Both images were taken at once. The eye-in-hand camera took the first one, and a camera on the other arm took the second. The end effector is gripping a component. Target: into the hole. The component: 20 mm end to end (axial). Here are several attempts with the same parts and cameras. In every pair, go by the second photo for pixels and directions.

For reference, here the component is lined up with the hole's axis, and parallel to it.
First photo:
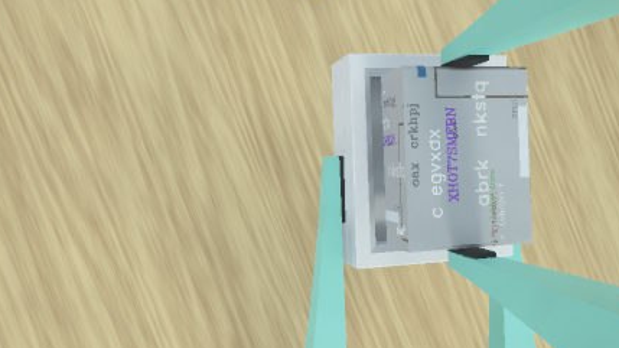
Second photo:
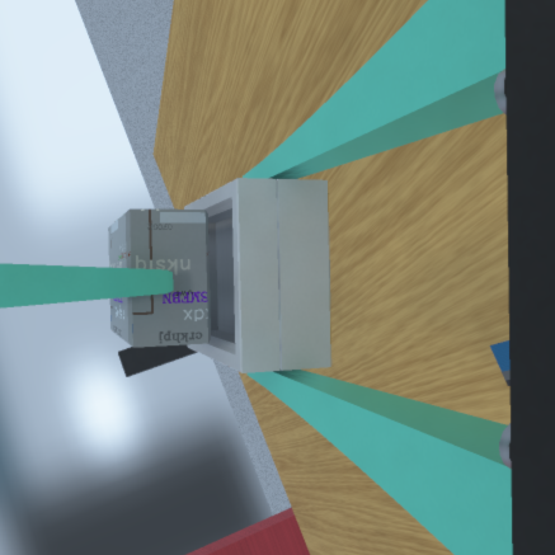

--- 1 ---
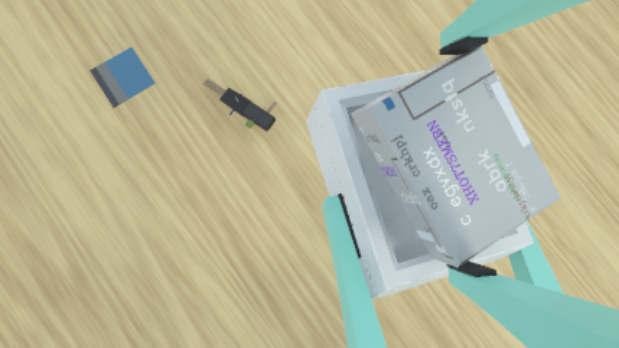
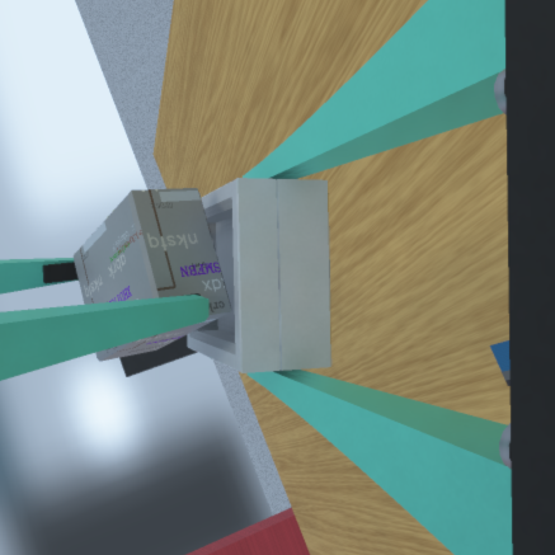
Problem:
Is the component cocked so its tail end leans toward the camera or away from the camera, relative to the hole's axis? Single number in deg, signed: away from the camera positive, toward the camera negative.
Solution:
-17.9
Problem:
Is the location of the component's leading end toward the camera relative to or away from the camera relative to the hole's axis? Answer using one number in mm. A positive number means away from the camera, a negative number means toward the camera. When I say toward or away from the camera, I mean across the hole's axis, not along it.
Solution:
0.2
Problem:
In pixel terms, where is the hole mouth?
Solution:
[207, 276]
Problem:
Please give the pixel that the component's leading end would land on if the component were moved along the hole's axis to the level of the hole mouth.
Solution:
[207, 275]
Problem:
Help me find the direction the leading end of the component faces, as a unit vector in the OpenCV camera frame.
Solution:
[0.82, -0.12, 0.56]
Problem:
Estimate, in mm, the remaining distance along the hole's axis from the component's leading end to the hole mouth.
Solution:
8.5 mm

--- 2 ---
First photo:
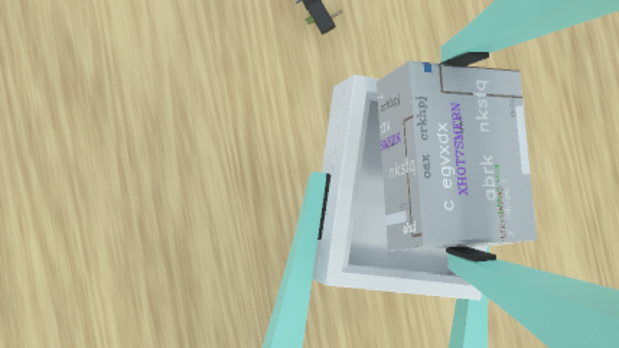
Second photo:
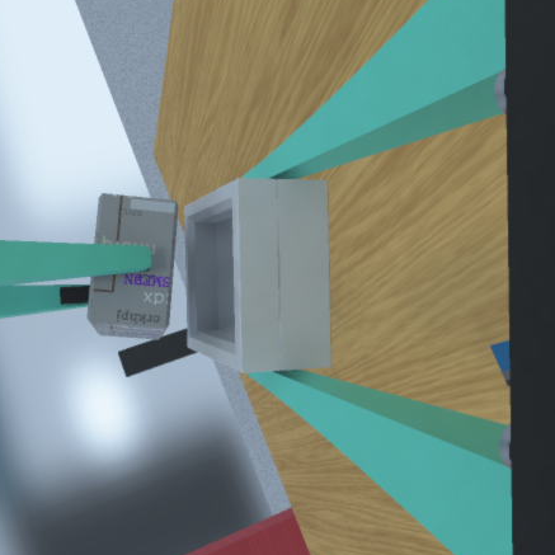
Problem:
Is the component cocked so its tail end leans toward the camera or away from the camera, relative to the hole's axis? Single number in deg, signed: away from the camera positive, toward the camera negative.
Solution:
8.5
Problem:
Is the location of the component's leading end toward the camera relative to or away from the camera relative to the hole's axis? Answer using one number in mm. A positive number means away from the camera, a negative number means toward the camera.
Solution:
6.5
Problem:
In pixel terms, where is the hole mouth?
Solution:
[207, 276]
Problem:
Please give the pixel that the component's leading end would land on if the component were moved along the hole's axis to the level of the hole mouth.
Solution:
[202, 277]
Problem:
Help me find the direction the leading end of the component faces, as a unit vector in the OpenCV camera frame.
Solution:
[0.99, 0.08, 0.14]
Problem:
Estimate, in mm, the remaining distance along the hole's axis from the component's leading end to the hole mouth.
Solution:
9.8 mm
